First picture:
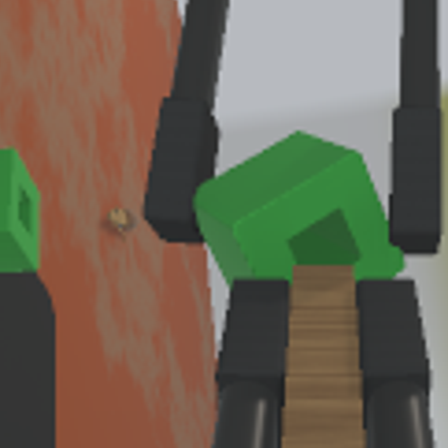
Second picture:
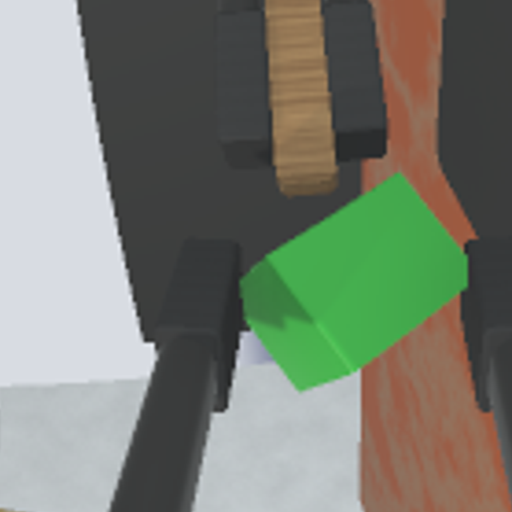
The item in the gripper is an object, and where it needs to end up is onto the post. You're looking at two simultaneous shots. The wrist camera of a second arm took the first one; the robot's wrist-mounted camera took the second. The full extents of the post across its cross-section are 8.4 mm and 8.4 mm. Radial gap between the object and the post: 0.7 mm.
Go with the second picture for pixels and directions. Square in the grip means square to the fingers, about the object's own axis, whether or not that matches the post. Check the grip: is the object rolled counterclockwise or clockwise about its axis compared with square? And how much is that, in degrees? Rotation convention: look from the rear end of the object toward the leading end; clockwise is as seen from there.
clockwise, 25°
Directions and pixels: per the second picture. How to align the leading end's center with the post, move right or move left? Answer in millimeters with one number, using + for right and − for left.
+0.3
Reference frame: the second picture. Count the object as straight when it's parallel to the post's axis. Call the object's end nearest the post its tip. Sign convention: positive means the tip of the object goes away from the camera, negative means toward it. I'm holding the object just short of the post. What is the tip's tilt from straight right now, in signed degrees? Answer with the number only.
-11
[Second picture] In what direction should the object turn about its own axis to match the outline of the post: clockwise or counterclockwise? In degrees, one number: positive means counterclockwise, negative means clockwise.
+20
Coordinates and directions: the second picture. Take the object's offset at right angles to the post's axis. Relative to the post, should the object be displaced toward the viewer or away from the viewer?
Away from the viewer
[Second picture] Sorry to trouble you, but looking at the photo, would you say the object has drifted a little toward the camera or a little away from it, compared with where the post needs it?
toward
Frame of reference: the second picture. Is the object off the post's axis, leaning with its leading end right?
no
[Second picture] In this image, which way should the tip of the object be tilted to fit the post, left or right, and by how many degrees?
Right, 30 degrees
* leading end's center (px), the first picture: (325, 249)
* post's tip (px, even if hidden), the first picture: (323, 285)
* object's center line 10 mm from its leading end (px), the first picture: (293, 232)
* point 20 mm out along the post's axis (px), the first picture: (323, 220)
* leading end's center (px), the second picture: (309, 235)
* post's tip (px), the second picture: (308, 188)
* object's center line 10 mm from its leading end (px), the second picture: (352, 292)
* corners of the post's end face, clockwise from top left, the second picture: (284, 184), (329, 180), (330, 192), (287, 196)
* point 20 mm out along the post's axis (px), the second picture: (320, 323)
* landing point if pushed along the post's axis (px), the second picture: (305, 185)
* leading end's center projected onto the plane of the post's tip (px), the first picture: (325, 275)
